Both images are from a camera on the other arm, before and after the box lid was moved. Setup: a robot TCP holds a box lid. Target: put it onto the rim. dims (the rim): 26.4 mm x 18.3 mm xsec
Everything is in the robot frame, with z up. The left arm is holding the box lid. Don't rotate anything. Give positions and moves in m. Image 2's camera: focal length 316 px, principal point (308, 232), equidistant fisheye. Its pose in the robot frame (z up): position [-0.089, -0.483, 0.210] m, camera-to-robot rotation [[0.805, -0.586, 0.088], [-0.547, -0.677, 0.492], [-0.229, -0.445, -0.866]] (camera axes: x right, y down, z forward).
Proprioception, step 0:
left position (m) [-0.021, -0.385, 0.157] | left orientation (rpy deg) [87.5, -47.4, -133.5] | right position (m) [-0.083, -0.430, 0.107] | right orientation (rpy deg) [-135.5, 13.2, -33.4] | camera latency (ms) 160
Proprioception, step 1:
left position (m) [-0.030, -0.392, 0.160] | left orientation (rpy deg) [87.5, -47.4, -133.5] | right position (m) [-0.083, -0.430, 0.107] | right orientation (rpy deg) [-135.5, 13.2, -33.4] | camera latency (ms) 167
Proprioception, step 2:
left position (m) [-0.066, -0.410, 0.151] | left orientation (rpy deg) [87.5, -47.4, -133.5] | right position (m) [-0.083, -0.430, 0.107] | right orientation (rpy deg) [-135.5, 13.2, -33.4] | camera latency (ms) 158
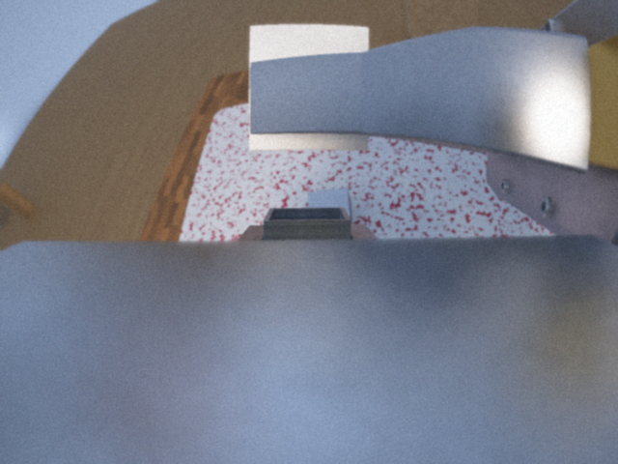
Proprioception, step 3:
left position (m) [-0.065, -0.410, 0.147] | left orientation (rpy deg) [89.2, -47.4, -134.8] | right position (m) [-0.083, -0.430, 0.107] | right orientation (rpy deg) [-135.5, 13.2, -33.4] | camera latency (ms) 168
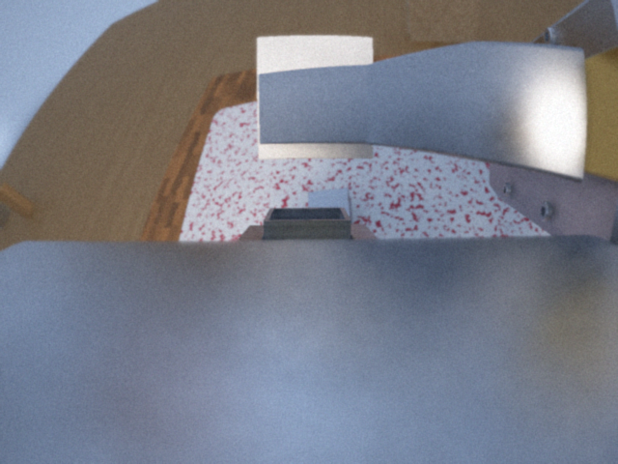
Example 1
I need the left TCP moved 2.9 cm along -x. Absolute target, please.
[-0.094, -0.410, 0.147]
